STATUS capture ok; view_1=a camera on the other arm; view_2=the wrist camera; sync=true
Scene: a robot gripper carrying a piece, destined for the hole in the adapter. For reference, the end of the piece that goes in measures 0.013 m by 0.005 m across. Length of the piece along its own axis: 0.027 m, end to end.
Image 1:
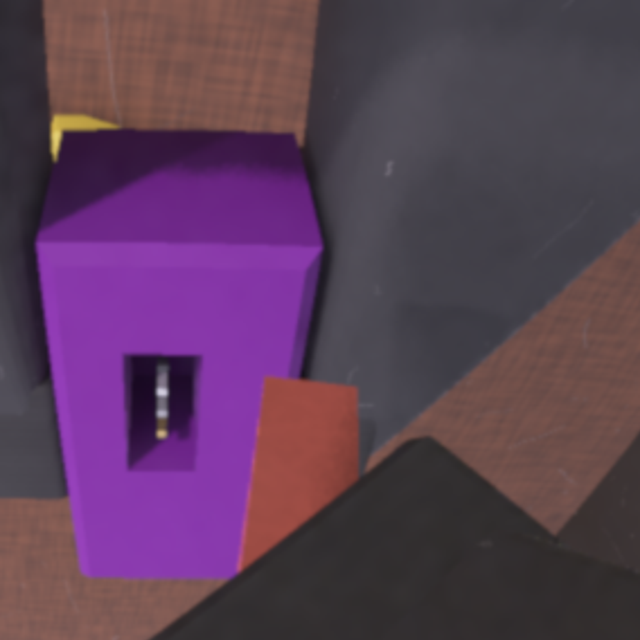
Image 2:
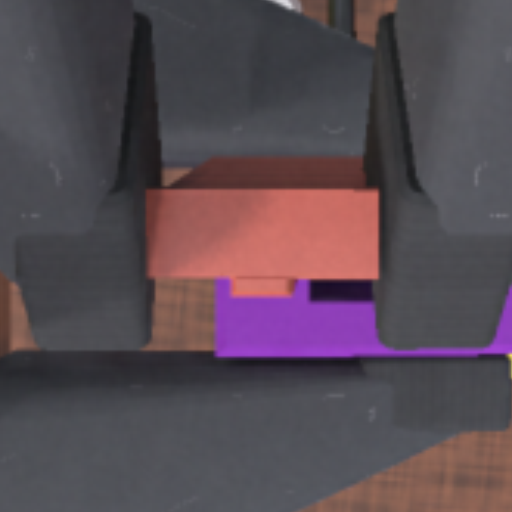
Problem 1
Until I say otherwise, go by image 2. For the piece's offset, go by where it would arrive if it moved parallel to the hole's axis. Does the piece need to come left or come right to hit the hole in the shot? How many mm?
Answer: Right, 9.0 mm

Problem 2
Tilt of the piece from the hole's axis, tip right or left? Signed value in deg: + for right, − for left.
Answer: 6

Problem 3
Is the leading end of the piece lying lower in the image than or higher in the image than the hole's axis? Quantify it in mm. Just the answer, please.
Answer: Higher, 7.9 mm

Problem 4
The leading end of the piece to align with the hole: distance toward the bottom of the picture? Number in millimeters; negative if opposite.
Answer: 7.9

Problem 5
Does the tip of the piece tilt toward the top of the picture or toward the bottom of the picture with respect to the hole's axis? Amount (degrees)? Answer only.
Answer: Up, 9°

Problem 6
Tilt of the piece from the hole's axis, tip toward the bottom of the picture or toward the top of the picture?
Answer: Up
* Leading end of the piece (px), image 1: (295, 461)
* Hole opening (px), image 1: (161, 417)
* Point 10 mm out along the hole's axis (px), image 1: (160, 529)
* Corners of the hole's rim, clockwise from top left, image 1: (122, 353), (203, 354), (195, 472), (127, 471)
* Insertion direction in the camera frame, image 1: [0.00, -0.75, 0.66]
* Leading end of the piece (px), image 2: (288, 185)
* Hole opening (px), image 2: (379, 273)
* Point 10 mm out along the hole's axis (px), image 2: (392, 276)
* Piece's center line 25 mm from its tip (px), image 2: (263, 228)
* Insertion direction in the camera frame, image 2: [-0.01, 0.00, 1.00]
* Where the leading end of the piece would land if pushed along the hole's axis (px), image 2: (284, 191)
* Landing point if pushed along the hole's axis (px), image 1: (279, 332)

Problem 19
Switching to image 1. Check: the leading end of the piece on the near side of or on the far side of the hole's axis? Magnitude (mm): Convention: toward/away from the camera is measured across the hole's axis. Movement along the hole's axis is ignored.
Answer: Near side, 8.3 mm

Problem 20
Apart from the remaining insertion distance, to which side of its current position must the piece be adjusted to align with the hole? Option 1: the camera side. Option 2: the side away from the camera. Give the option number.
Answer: 2

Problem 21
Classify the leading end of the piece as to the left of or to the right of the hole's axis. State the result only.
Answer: Right

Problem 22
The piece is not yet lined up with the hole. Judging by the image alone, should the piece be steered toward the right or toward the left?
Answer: Toward the left
